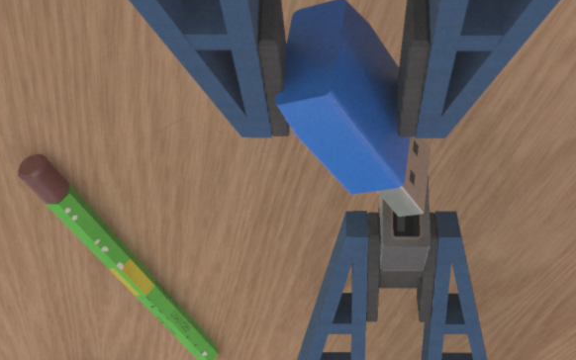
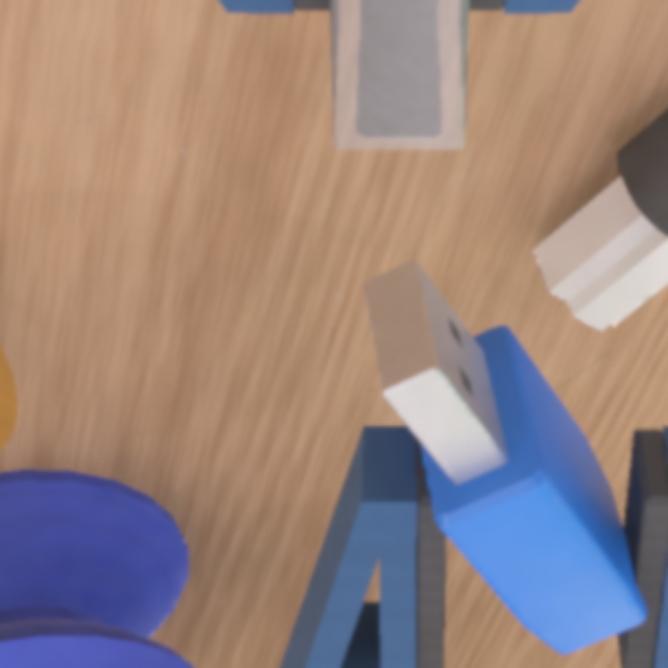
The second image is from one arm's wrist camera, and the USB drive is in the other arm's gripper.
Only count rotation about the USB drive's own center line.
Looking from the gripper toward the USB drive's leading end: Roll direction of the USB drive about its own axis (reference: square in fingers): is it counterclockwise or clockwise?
Clockwise
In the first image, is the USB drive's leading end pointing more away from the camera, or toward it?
Away
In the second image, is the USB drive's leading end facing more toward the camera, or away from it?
Toward
